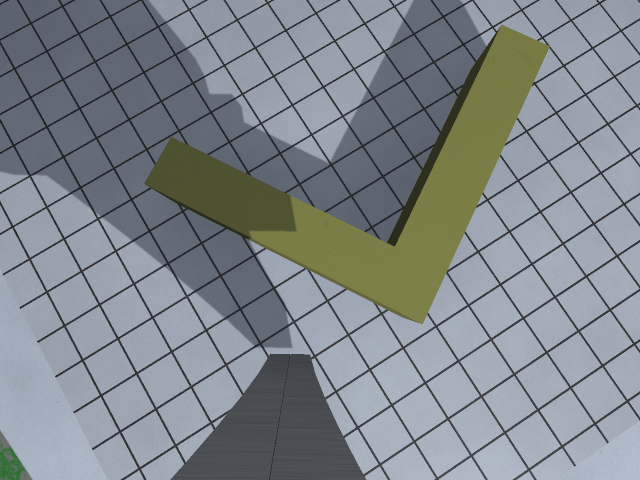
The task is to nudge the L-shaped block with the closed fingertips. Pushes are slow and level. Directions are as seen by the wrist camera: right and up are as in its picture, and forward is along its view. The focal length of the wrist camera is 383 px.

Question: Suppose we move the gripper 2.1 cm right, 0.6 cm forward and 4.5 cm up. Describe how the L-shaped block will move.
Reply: It slides along with almost no turn.
